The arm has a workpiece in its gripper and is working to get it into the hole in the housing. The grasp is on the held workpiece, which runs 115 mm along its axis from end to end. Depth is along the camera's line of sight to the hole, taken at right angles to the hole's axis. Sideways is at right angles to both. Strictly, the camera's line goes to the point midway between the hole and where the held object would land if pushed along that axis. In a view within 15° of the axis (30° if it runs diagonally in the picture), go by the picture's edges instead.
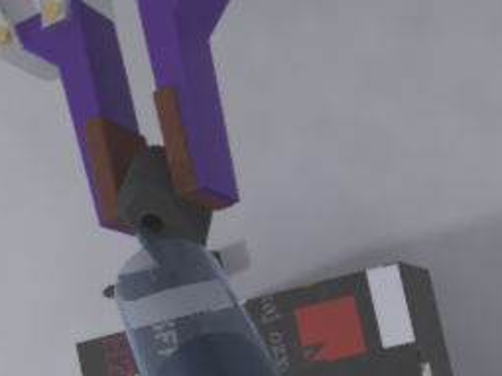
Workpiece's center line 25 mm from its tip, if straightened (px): (123, 296)
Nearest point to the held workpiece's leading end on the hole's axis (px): (151, 225)
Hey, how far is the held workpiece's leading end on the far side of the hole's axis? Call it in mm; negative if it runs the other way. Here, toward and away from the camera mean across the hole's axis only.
3
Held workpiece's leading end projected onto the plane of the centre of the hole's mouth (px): (145, 232)
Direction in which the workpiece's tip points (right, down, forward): [-0.35, -0.54, 0.76]
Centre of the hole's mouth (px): (151, 224)
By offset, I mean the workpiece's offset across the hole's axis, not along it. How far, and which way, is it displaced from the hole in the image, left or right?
1 mm left
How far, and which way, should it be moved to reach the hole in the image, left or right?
1 mm right
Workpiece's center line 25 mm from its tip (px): (171, 292)
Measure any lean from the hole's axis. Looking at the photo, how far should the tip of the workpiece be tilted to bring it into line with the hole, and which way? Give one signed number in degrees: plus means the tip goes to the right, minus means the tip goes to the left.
19.7°
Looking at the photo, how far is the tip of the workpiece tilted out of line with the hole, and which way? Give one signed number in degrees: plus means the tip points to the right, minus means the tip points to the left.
-19.7°
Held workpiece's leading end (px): (144, 234)
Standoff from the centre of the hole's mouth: 1 mm
